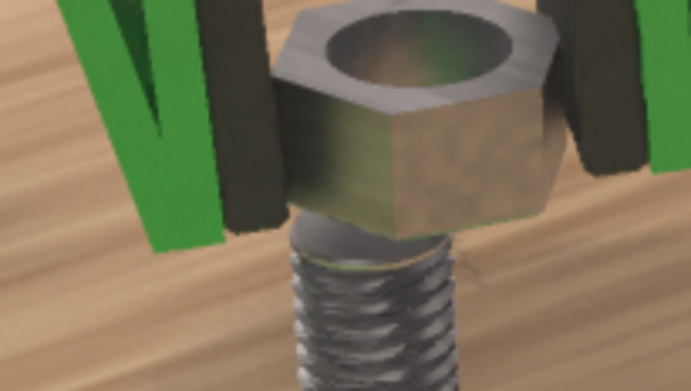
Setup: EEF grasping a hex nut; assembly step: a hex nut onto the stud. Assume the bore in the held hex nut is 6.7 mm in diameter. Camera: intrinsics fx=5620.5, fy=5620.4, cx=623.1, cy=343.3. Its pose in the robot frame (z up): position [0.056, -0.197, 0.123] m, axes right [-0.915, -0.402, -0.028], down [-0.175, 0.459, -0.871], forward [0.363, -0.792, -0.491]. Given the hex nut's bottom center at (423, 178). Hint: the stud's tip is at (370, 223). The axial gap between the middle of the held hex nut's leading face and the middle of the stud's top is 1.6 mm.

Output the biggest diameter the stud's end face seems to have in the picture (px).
161
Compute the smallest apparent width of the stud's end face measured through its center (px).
76
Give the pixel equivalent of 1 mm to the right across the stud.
28.0
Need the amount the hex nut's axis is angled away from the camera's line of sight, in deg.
64
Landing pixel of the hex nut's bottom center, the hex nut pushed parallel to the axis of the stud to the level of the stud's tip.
(425, 217)
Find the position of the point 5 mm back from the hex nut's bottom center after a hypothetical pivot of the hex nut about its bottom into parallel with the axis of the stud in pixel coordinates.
(417, 52)
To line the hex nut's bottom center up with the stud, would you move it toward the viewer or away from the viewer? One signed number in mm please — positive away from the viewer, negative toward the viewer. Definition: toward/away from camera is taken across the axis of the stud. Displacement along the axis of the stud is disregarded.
0
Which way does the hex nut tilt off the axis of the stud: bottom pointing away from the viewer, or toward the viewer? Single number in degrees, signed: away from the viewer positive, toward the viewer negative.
-2
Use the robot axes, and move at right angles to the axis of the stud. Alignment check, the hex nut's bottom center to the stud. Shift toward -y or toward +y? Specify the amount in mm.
1 mm +y
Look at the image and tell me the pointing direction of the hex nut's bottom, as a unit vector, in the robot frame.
[0.00, 0.04, -1.00]
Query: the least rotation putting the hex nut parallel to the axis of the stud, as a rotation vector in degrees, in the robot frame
[-2, 0, 0]
